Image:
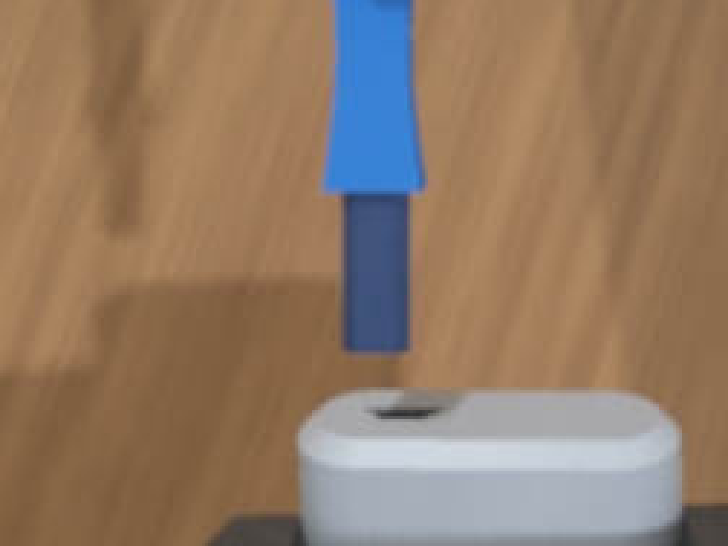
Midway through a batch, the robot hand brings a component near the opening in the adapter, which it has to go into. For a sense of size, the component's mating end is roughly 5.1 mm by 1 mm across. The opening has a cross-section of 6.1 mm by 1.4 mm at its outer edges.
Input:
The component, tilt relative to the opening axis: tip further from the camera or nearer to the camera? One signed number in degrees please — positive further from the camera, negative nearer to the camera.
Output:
-9.6
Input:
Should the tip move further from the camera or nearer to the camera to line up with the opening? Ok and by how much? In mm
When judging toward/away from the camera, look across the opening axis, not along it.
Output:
further, 6 mm
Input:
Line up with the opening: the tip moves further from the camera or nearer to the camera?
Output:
further
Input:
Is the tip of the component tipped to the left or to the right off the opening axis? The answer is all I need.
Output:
left
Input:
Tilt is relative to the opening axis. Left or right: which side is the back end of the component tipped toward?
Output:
Right
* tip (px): [375, 352]
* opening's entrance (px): [403, 413]
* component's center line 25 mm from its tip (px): [374, 14]
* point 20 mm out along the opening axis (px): [394, 169]
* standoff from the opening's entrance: 8 mm
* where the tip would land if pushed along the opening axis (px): [379, 455]
